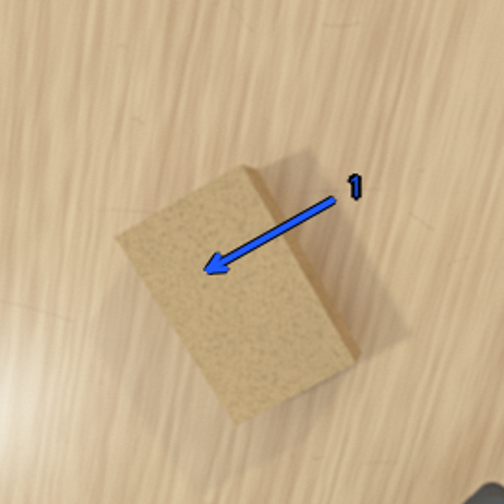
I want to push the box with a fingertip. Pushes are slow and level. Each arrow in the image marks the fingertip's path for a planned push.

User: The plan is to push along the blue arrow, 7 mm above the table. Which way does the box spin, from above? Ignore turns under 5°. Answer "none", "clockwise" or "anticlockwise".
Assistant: anticlockwise
